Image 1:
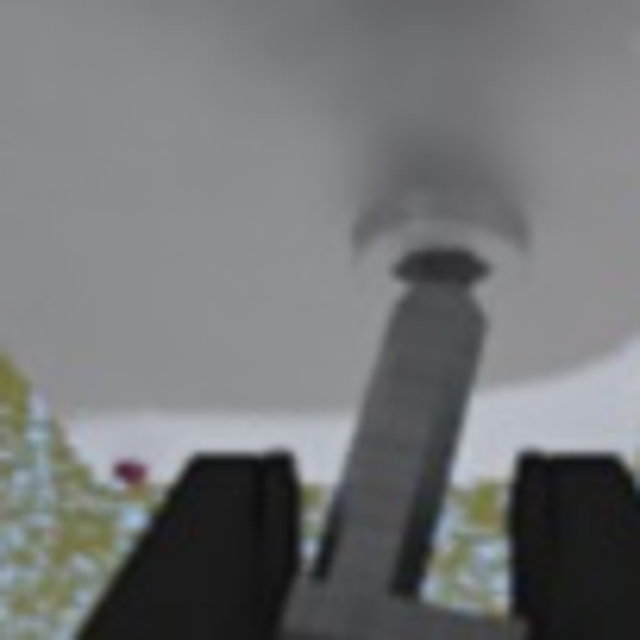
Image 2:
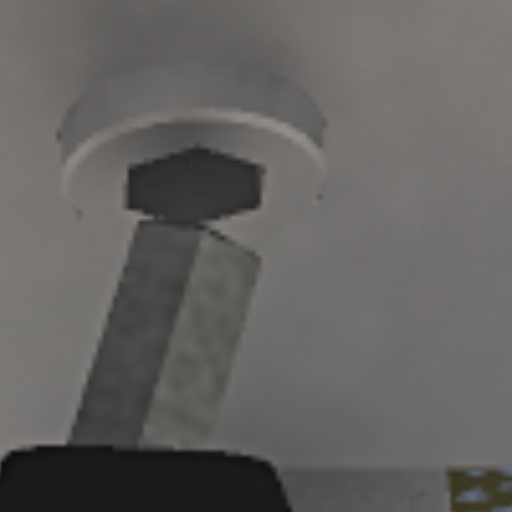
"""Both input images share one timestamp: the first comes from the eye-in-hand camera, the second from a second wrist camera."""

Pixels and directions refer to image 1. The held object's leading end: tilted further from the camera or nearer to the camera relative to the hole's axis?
Further
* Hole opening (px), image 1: [441, 270]
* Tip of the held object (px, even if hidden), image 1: [442, 308]
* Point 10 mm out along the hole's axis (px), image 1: [442, 387]
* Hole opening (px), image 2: [194, 188]
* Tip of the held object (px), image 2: [198, 244]
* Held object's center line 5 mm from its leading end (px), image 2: [170, 337]
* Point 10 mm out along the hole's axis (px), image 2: [204, 367]
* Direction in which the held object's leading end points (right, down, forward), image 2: [0.31, -0.81, 0.50]
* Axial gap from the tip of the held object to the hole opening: 3.3 mm
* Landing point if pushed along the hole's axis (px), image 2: [195, 188]
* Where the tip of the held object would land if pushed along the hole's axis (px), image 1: [441, 271]
